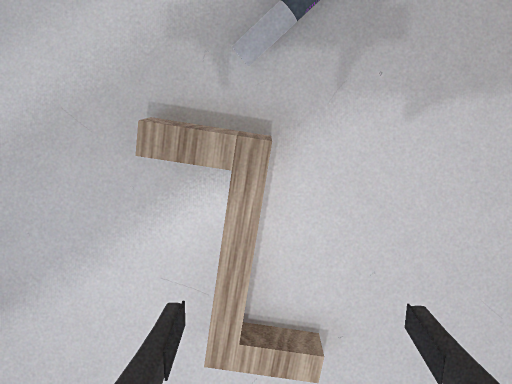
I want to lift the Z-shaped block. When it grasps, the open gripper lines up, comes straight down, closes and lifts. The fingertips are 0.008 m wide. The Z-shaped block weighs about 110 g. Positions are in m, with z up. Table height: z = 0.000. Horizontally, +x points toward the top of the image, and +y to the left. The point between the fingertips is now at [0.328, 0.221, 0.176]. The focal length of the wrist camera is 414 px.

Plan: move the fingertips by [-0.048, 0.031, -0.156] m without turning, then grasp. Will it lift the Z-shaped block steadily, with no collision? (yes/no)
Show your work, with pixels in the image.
Open fingertips: [183, 254] and [274, 255]
Their height above the table: 0.020 m
Way in: clear.
The fingers overlap it by 0.009 m from their tips.
Width at the pads: 0.022 m
Once gripped, the pads press on it about 5° from head-on.
Weight: about 110 g
Center of mass: [236, 253], 0.001 m horizontally from the middle of where it's gripped
The pads can hold that.
Answer: yes

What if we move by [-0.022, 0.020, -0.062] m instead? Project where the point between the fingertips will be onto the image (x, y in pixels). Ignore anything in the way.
[237, 284]

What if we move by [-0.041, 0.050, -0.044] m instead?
[161, 347]

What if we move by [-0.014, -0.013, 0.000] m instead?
[338, 357]

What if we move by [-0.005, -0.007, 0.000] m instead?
[319, 330]

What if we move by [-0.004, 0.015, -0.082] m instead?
[250, 230]

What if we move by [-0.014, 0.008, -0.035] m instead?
[266, 298]

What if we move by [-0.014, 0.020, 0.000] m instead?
[224, 358]
